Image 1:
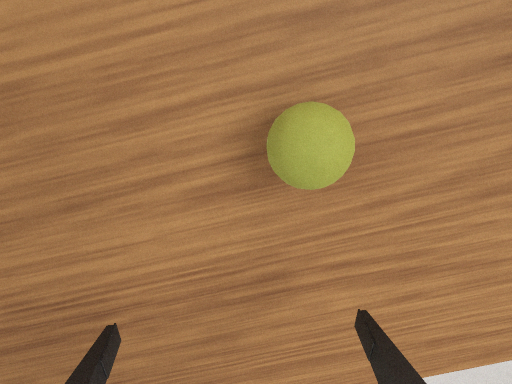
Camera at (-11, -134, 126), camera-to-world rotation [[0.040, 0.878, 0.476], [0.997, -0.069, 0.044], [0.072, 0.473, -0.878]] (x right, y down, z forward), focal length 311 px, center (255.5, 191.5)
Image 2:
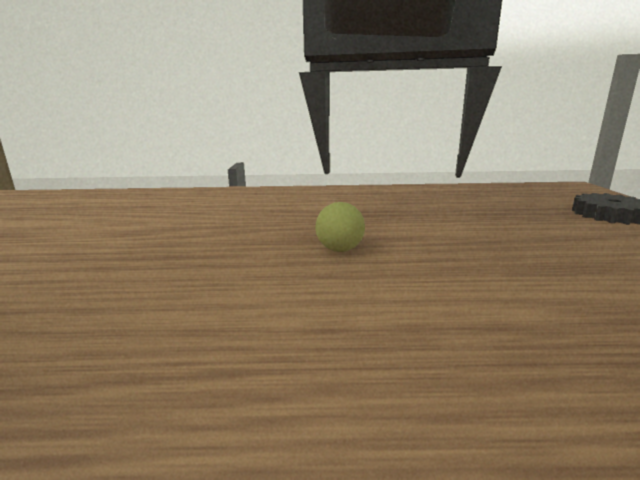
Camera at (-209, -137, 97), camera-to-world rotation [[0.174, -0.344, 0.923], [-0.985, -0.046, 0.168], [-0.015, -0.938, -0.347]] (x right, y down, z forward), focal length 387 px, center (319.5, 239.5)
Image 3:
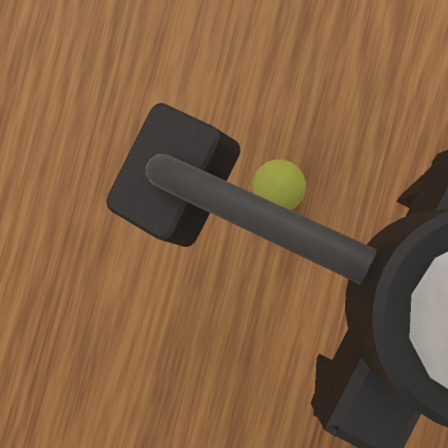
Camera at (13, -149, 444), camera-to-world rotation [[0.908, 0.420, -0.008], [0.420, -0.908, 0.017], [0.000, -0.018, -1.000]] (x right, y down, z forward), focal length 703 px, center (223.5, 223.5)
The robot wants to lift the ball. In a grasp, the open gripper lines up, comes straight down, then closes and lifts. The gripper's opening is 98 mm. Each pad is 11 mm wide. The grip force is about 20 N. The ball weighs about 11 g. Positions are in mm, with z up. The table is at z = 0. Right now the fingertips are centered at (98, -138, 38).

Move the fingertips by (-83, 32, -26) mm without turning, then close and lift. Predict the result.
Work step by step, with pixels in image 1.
Open fingertips: (175, 103) and (439, 99)
Their height above the table: 12 mm
Way in: clear.
The fingers overlap it by 17 mm from their tips.
They only catch its edge, so the first finger pushes it aside.
Answer: A finger catches its edge, and pushes it aside.

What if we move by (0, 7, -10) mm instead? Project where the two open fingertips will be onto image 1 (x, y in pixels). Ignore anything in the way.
(141, 309) and (362, 297)

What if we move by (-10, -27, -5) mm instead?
(48, 309) and (290, 296)

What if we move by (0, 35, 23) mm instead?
(200, 379) and (471, 360)

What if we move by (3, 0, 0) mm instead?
(120, 336) and (355, 322)
